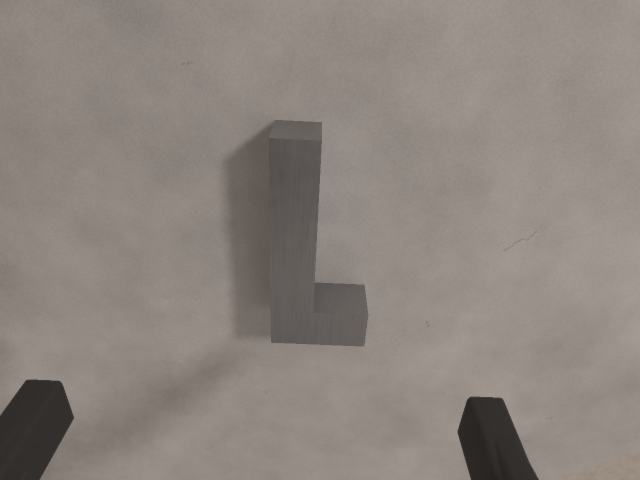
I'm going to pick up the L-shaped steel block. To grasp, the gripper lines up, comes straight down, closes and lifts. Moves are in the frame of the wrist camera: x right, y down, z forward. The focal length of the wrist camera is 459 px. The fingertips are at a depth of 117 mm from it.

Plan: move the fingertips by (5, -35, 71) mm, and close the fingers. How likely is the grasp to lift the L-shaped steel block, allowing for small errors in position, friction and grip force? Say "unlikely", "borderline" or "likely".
likely

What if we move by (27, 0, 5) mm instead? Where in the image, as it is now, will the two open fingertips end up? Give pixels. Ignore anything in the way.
(181, 392) and (555, 407)
